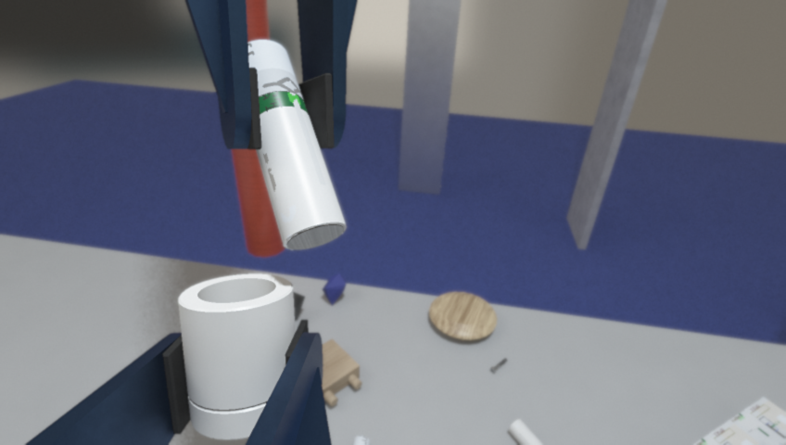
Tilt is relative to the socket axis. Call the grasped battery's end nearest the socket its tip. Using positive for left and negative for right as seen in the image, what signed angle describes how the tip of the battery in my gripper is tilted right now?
-11°
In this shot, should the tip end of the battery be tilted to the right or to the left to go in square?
It should be tilted to the left.
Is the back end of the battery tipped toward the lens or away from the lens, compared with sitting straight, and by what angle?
Away from the lens, 32°
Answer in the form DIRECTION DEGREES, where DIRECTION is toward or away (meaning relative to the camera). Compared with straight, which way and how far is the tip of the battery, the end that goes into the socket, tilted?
toward 32
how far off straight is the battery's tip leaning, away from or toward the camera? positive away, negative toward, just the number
-32°
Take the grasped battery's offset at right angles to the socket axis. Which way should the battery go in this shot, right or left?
It should go left.
